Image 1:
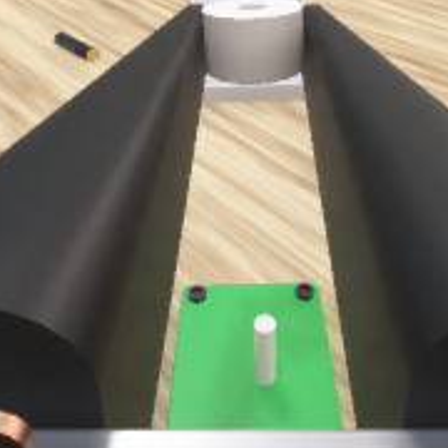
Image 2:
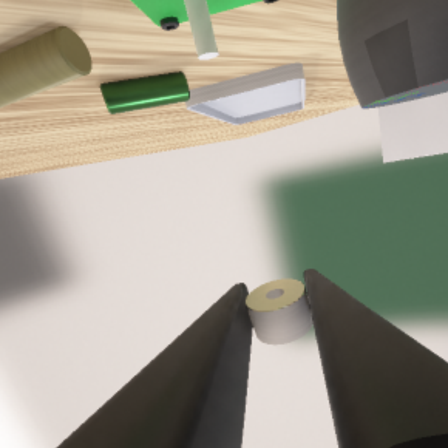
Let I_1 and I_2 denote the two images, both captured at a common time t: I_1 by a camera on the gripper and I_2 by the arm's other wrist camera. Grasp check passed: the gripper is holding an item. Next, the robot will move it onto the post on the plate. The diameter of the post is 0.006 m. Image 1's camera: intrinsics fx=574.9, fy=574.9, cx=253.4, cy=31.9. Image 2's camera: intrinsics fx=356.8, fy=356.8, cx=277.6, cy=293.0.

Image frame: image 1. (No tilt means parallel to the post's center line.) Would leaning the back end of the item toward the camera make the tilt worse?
No

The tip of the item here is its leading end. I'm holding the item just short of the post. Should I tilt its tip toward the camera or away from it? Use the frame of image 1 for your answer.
Away from the camera.

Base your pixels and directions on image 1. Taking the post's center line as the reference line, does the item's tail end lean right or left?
left

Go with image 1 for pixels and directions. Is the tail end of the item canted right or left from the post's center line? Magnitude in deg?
left, 2 degrees

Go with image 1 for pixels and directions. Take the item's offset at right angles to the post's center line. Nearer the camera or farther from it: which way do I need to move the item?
Nearer the camera.

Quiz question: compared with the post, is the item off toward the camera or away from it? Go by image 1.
Away from it

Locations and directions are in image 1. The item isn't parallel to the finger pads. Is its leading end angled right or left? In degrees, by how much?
right, 2 degrees
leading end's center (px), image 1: (255, 68)
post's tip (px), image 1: (265, 323)
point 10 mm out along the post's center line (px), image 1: (265, 296)
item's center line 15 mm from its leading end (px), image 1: (252, 7)
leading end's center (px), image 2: (274, 293)
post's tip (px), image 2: (208, 56)
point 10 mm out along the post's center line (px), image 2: (217, 94)
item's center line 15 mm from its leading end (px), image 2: (284, 326)
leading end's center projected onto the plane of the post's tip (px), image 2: (220, 56)
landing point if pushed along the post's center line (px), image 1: (254, 313)

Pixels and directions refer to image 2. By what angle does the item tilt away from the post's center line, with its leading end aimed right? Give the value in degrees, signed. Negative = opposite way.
-3

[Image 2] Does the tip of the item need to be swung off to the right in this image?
Yes.
